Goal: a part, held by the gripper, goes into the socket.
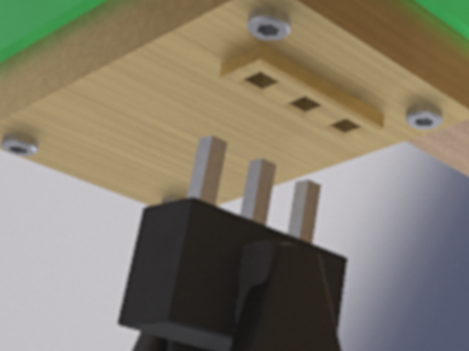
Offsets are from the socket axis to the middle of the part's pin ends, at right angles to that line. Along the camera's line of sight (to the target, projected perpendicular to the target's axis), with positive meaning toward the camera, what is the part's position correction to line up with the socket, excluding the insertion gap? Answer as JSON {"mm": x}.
{"mm": -5}

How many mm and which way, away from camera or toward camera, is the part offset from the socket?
5 mm toward the camera.

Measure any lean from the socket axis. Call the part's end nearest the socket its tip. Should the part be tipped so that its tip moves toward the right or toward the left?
Its tip should move toward the left.

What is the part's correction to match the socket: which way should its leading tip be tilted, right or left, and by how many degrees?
Left, 4 degrees

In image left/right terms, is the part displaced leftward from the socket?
Yes

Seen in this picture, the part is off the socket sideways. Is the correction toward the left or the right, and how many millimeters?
Toward the right, 5 mm

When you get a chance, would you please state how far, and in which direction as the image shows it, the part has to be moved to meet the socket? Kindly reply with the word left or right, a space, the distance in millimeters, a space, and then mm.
right 5 mm

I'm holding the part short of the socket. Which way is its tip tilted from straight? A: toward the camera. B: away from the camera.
A

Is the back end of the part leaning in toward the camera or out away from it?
away

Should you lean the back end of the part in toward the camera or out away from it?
toward
